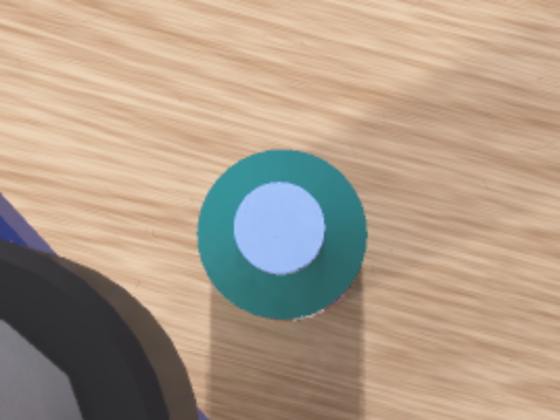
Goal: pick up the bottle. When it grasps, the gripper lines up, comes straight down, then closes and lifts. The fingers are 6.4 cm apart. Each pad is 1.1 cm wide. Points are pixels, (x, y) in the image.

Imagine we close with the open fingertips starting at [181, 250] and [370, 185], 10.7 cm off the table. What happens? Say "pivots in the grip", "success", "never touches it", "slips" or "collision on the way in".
success
